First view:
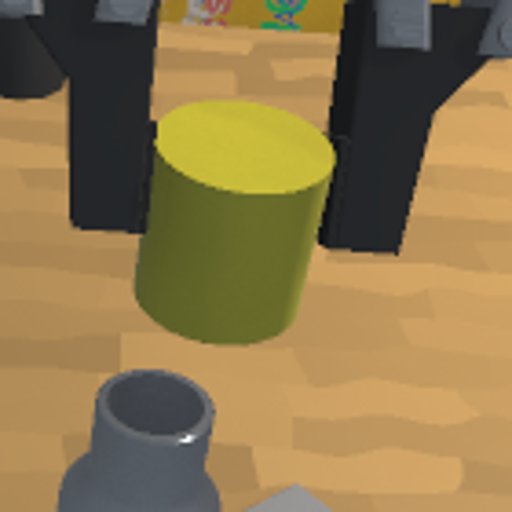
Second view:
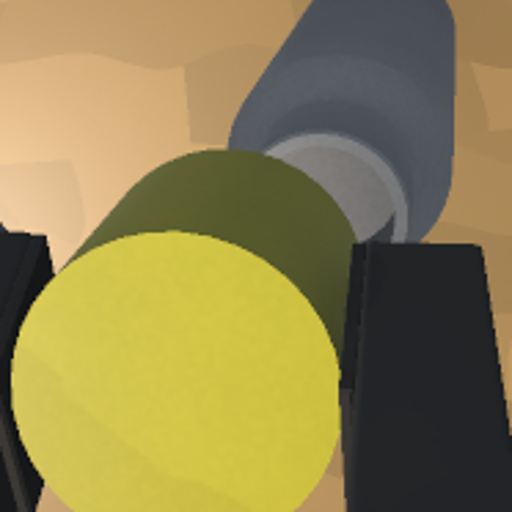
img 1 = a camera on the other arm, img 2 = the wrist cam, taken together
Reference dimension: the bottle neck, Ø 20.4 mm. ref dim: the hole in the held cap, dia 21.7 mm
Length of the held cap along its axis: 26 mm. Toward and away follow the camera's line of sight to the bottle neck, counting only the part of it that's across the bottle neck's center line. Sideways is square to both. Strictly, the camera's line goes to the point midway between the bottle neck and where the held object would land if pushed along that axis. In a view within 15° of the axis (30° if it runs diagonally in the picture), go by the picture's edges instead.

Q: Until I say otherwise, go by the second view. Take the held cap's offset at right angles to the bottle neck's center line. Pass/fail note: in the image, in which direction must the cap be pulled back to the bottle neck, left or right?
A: Right
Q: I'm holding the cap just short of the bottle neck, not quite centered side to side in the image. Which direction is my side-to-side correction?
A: Rightward.
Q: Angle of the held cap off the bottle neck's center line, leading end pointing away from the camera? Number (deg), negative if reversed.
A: 1
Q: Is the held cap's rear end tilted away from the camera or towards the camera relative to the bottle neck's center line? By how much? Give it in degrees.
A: 1° towards
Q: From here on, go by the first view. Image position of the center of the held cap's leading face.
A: (215, 295)
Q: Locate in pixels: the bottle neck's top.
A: (155, 403)
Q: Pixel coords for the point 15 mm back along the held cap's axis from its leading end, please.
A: (231, 212)
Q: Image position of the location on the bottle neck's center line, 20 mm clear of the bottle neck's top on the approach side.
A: (171, 304)
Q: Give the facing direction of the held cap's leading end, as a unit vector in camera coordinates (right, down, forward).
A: [-0.08, 0.69, 0.72]
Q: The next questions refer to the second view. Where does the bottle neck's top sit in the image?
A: (321, 217)
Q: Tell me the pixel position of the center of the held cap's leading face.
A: (230, 279)
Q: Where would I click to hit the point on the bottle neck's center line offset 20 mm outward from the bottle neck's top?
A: (300, 281)
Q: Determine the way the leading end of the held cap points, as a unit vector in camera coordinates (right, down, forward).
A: [0.09, -0.12, 0.99]
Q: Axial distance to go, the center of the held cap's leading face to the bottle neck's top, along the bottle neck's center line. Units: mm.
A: 23.2 mm
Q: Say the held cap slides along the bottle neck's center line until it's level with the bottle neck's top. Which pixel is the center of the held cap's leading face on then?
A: (264, 205)
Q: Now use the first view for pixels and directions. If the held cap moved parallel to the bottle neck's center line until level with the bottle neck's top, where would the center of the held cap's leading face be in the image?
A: (194, 411)
